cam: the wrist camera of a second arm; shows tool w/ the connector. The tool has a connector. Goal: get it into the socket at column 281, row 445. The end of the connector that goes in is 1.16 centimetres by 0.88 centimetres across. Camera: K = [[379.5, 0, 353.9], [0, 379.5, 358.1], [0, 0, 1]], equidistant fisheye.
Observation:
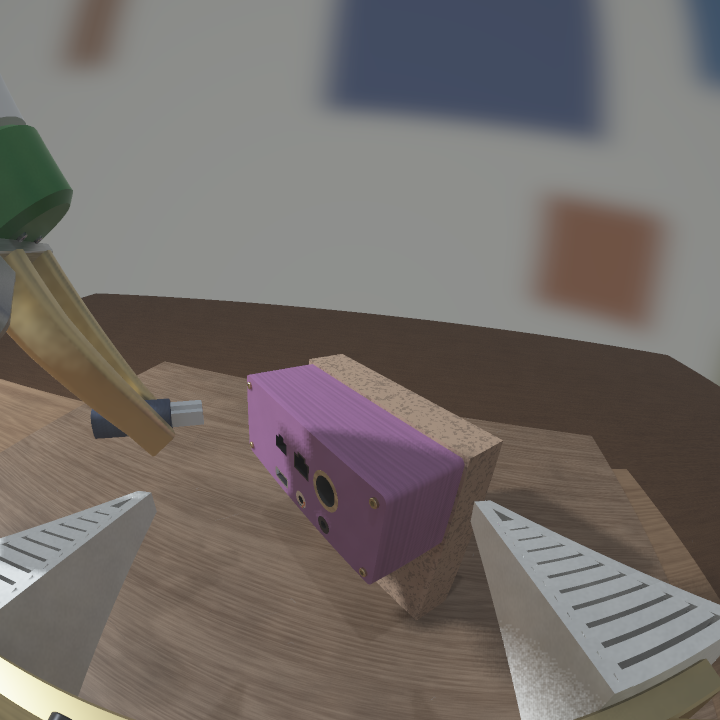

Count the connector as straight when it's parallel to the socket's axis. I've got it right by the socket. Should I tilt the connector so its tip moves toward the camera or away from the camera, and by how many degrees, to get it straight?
Tip away from the camera, 9°

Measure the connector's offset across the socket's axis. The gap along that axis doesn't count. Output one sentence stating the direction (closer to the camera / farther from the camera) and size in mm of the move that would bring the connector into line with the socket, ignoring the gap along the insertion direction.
Move it 6.1 mm farther from the camera.

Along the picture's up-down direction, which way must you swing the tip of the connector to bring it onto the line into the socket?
Upward

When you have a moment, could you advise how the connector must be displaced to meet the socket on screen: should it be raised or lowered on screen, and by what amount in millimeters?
Lowered, 24.1 mm

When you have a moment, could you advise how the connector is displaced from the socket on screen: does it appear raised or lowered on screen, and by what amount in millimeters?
Raised, 24.1 mm
